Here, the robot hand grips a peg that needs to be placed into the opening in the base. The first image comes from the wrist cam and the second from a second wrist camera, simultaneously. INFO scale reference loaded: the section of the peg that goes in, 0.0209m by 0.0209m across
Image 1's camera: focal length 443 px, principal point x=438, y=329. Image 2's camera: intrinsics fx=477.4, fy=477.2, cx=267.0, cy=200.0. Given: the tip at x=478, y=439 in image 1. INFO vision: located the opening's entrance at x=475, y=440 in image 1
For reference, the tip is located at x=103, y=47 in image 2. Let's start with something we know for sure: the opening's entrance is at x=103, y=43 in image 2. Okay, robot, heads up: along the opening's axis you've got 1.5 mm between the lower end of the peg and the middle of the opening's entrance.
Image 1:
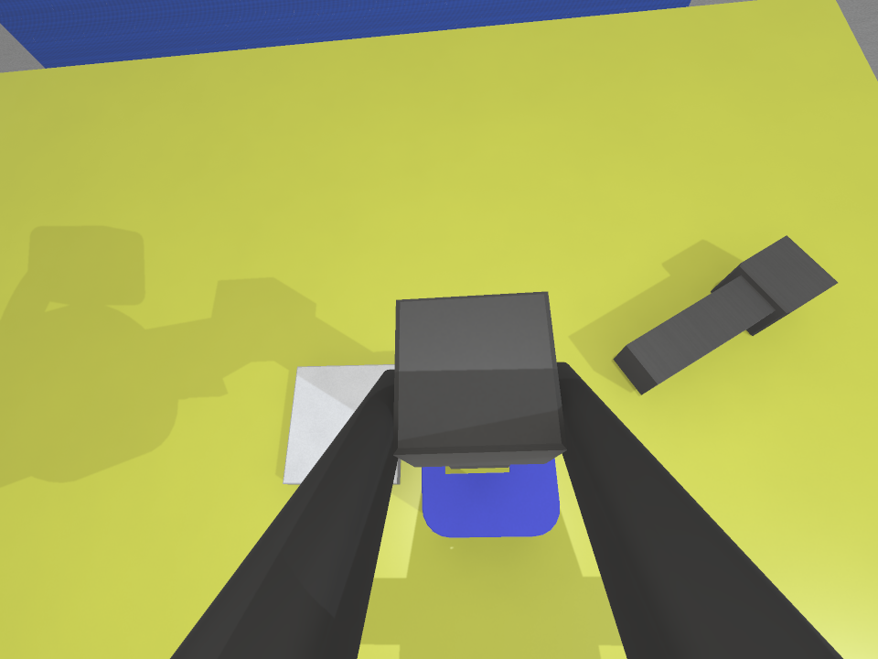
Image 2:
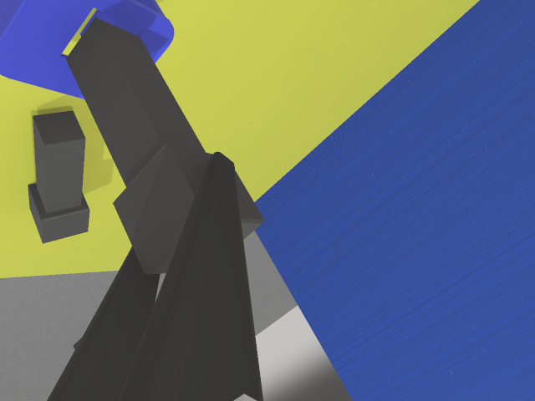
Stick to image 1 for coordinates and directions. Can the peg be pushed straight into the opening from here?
Yes. It's lined up and straight, so push it straight in.

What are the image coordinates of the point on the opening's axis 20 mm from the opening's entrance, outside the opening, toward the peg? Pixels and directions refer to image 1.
x=475, y=432

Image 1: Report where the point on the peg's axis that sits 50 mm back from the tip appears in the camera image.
x=476, y=414

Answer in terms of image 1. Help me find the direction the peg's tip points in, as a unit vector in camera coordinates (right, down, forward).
[0.09, 0.37, 0.93]

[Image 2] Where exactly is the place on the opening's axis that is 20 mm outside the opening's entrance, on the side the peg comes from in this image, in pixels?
x=122, y=79

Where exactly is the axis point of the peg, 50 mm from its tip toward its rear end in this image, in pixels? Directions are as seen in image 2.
x=153, y=143

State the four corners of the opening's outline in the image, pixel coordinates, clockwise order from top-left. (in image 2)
x=93, y=7, x=144, y=31, x=111, y=74, x=59, y=56

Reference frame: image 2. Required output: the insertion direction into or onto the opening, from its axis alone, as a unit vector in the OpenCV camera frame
[-0.48, -0.79, 0.38]

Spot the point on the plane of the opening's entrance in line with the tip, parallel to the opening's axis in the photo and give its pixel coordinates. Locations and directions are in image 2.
x=102, y=45

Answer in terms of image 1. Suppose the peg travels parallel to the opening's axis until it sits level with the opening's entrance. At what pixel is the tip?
x=478, y=439

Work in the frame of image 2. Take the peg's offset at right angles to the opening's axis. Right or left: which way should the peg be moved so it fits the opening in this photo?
right

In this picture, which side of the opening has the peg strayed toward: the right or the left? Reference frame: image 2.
It has strayed toward the left.
